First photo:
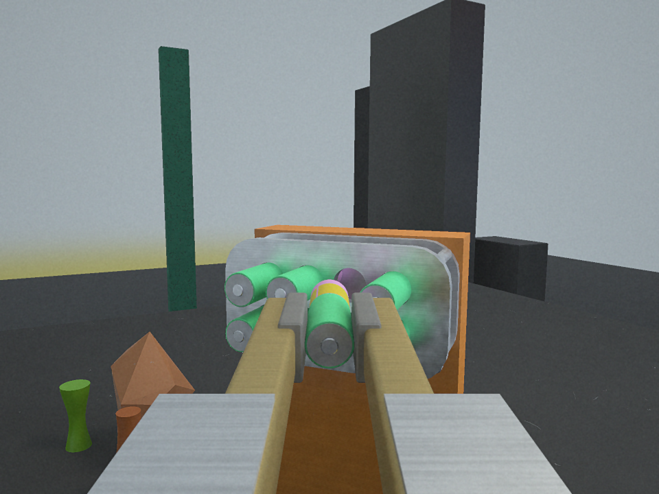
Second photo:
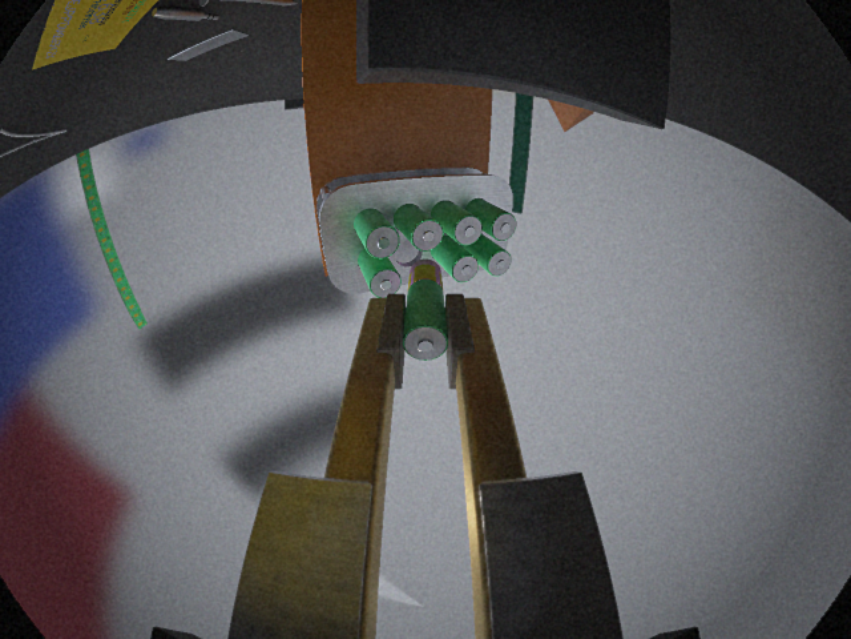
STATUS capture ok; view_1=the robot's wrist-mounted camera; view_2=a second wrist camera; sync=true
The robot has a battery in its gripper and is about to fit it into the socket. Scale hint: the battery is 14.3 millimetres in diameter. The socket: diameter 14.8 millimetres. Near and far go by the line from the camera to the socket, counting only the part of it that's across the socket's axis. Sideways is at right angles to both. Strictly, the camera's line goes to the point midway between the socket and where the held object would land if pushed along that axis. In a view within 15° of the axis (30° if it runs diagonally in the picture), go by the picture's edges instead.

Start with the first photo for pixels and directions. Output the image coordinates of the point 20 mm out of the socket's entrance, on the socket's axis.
(332, 295)
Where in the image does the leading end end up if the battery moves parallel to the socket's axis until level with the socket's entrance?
(349, 285)
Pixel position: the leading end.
(329, 297)
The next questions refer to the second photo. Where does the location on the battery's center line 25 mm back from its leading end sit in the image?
(425, 302)
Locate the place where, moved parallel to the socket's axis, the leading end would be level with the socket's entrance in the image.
(408, 253)
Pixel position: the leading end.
(425, 273)
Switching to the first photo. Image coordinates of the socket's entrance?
(349, 285)
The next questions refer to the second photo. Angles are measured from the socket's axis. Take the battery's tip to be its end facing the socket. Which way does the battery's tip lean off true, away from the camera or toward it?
Away
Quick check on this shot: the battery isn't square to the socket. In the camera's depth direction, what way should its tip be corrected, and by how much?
Toward the camera, 14°
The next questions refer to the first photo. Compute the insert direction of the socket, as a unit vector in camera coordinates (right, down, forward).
[0.36, -0.12, 0.92]
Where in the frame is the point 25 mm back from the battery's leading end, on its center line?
(329, 317)
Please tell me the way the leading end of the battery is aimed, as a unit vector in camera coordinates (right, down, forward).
[0.00, -0.17, 0.99]
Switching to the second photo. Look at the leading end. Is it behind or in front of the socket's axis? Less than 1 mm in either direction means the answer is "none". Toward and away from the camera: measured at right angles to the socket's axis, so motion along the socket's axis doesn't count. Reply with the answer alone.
none
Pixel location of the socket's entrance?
(408, 253)
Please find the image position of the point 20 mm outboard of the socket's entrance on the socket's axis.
(422, 270)
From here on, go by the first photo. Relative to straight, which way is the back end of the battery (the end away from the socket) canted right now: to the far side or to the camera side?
Camera side
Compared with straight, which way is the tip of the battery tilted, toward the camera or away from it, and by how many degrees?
Away from the camera, 17°
